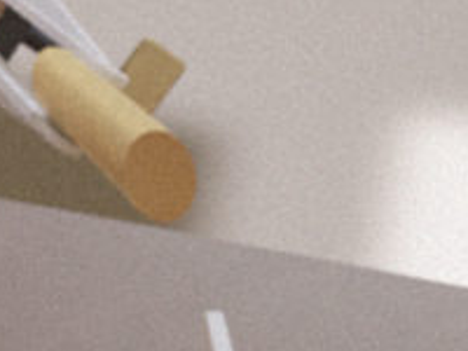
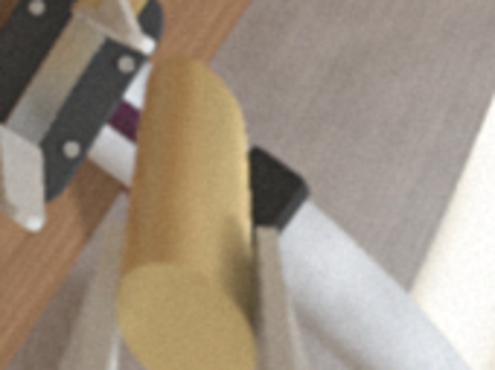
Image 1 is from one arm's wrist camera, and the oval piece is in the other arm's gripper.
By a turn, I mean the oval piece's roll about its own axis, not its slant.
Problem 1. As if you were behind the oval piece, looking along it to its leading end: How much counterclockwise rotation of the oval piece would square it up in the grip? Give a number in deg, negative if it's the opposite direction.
-26.3
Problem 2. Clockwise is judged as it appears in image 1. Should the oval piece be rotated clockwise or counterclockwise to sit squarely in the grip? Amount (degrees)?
Counterclockwise, 26.3°
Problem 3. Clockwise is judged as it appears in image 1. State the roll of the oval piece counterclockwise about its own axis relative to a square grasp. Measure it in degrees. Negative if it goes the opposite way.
-26.3
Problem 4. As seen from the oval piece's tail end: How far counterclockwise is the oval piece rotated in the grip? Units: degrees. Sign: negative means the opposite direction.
26.3
